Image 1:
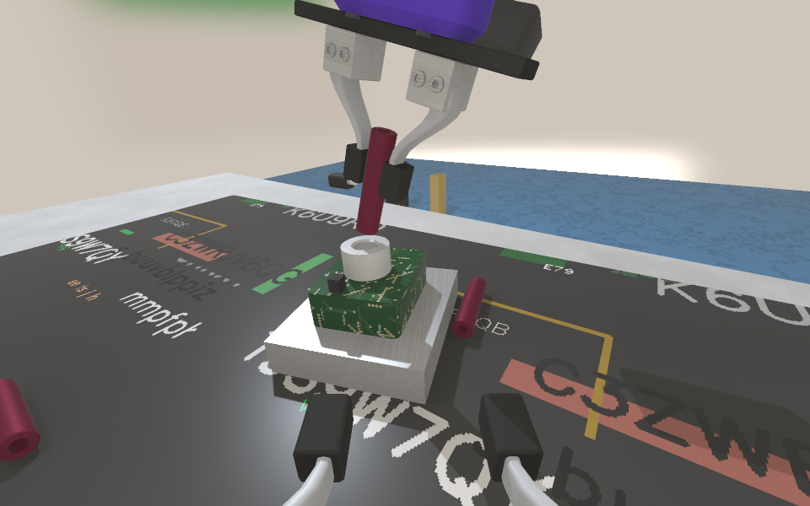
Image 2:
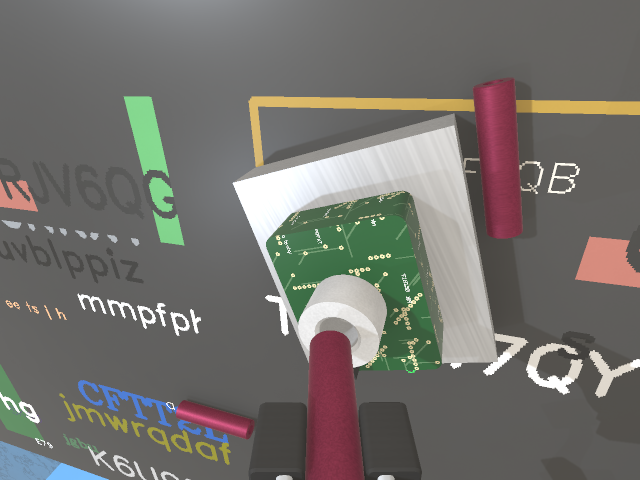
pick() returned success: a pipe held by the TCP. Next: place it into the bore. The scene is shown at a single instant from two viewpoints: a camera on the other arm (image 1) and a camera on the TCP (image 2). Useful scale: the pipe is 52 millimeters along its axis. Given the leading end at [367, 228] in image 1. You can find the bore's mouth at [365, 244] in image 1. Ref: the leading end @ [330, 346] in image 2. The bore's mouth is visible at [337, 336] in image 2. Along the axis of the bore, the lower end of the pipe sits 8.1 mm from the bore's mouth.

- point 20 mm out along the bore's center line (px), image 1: [361, 209]
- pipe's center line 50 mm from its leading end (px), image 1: [383, 136]
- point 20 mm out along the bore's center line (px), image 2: [318, 384]
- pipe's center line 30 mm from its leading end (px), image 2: [333, 438]
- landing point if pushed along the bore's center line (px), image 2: [337, 328]
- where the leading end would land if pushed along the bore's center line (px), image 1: [368, 242]
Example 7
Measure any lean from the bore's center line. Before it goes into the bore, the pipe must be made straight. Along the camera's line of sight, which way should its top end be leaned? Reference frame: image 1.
Away from the camera
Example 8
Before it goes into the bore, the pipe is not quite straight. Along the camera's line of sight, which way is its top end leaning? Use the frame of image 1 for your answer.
Toward the camera
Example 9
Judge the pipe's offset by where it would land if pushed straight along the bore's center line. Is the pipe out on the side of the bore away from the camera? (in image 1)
Yes
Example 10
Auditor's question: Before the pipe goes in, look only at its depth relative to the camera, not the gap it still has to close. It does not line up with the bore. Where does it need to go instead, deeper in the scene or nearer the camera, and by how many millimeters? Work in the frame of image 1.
Nearer the camera, 2.2 mm
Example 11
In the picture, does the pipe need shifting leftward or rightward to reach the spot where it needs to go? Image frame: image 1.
It needs shifting leftward.
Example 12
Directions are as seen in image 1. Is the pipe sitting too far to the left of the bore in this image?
No
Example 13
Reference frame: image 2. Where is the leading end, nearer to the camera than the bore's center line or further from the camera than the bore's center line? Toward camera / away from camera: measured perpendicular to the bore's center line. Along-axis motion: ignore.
nearer
